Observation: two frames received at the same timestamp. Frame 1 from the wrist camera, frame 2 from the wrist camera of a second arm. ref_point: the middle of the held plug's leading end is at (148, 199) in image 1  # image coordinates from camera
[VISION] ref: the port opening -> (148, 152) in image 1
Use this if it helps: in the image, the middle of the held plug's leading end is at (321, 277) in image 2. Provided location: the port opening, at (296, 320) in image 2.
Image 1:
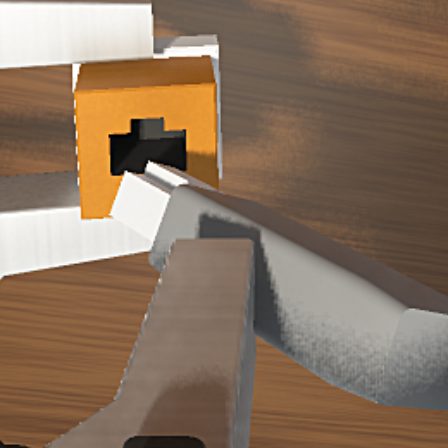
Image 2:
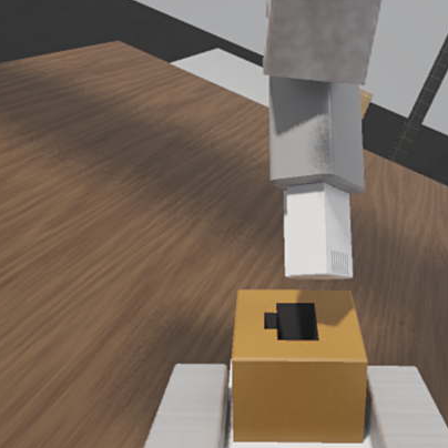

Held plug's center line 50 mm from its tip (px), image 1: (386, 335)
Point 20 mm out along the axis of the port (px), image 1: (148, 207)
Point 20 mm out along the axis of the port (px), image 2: (298, 212)
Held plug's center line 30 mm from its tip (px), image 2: (316, 105)
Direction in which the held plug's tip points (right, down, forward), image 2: [0.01, 0.97, -0.23]
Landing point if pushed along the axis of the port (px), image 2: (320, 321)
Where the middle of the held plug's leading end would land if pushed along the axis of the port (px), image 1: (148, 176)

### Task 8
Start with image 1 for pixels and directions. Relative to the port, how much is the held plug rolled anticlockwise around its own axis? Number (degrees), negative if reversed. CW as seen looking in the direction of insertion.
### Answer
-27.1

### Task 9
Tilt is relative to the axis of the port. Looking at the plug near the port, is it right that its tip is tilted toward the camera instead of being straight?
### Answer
No

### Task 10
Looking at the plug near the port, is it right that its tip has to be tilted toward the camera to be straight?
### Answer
Yes

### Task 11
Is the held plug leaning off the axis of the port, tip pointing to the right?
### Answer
No

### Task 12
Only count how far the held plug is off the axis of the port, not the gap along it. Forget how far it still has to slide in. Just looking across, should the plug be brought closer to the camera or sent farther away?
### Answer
closer

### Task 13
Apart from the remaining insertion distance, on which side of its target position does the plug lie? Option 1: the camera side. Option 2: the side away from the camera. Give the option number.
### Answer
2

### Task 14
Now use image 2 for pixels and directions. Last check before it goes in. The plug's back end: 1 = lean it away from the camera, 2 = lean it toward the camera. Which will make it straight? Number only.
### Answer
2
